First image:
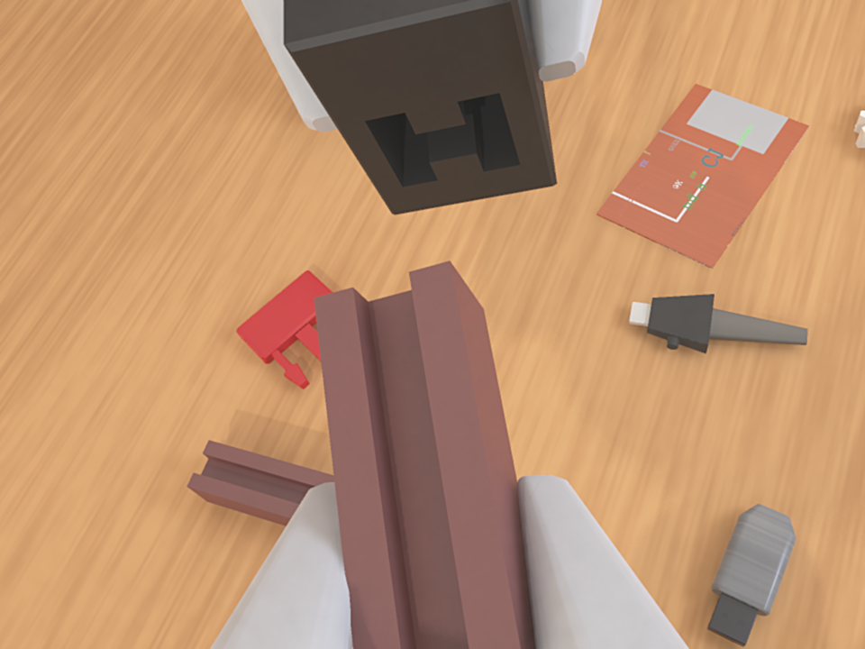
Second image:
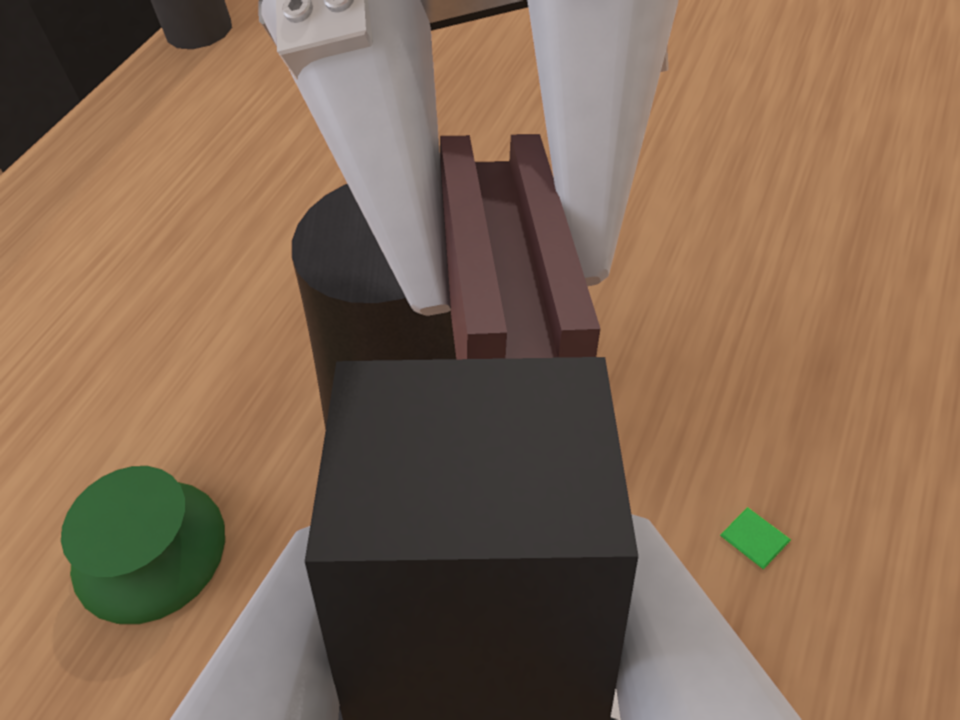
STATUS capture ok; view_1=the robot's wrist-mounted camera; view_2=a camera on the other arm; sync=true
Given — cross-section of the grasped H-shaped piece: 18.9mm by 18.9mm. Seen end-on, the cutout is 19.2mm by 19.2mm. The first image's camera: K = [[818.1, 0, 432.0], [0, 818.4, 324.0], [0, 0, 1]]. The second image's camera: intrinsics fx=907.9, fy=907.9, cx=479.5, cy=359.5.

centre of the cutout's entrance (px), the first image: (446, 144)
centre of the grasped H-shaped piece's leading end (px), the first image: (403, 303)
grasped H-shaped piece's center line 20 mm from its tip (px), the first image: (425, 442)
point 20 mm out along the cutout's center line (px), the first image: (457, 266)
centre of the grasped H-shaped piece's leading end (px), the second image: (530, 380)
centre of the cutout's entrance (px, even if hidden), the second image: (476, 511)
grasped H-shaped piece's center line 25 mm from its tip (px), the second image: (509, 280)
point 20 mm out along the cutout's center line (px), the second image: (475, 401)
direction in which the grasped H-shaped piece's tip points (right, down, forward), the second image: [0.10, 0.66, -0.75]
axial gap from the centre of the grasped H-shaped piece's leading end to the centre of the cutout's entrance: 2.42 cm
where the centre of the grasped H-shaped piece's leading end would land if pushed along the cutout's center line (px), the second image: (539, 511)
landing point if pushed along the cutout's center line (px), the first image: (395, 155)
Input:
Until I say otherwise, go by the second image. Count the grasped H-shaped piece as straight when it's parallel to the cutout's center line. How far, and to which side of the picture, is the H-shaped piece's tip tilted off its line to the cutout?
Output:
5° to the right
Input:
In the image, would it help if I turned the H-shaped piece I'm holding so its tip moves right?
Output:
No
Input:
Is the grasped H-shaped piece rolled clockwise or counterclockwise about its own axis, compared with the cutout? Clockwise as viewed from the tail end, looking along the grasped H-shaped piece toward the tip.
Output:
counterclockwise
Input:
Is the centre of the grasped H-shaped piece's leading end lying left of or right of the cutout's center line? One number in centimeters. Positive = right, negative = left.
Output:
+0.81
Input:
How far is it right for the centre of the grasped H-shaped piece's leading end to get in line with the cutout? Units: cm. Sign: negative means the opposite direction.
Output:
-0.81
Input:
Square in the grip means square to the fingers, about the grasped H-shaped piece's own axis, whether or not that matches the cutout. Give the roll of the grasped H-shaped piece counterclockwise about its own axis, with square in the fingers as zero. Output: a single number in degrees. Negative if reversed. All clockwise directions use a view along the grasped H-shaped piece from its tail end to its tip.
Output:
+16
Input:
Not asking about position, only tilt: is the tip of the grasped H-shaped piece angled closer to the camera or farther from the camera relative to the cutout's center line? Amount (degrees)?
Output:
0°
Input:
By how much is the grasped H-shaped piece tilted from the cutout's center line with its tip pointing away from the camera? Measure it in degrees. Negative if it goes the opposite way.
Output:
0
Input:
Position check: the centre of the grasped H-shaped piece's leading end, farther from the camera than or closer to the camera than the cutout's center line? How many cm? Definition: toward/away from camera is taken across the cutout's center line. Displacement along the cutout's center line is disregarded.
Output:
0.04 cm farther
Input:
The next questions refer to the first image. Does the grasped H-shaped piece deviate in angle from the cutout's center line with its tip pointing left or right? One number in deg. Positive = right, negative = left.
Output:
-5
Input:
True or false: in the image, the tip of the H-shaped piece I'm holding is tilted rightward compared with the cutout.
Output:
False
